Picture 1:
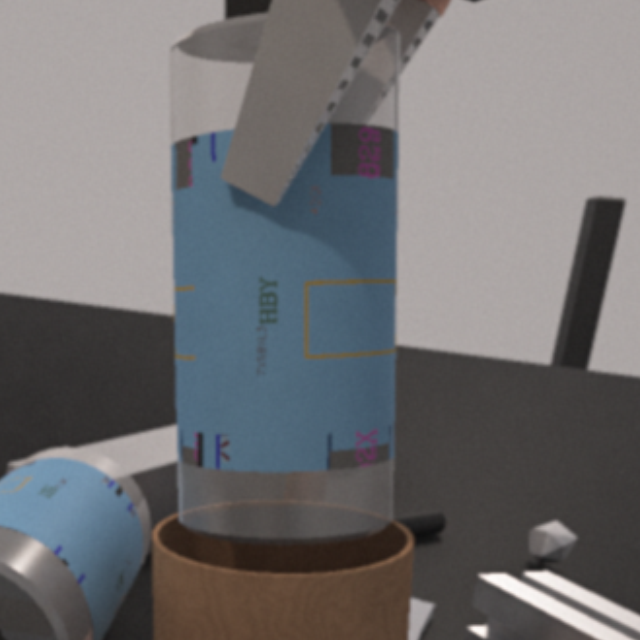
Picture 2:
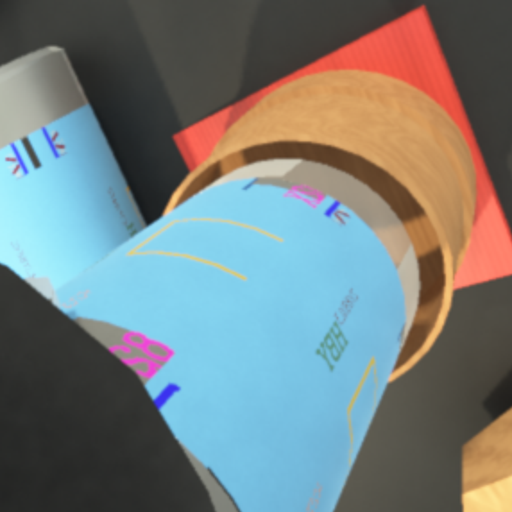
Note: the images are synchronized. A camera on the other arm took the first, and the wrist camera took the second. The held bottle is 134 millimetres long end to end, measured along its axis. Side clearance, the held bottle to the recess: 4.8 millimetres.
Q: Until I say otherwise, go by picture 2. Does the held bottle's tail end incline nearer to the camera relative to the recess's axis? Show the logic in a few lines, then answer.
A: If it were straight, the held bottle would be seen about 29° from end-on
It's seen about 27° from end-on
Its tail end leans 29 - 27 = 2° nearer to the camera, so its leading end points further from the camera
Answer: Yes
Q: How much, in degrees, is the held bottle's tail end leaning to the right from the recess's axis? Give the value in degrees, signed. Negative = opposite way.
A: -5
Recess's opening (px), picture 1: (280, 533)
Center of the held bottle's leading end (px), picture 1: (284, 523)
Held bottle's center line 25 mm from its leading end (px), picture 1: (283, 430)
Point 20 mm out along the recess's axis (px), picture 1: (282, 460)
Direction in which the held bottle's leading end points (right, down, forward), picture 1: [0.03, 0.98, 0.19]
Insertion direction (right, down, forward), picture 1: [0.02, 0.96, 0.28]
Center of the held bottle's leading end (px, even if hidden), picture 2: (289, 277)
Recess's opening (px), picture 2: (290, 278)
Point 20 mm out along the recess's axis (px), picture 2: (267, 318)
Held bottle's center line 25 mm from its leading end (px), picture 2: (252, 321)
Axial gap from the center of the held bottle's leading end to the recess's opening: 2.5 mm
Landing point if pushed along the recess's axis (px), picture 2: (291, 273)
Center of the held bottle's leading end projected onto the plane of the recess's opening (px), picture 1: (284, 532)
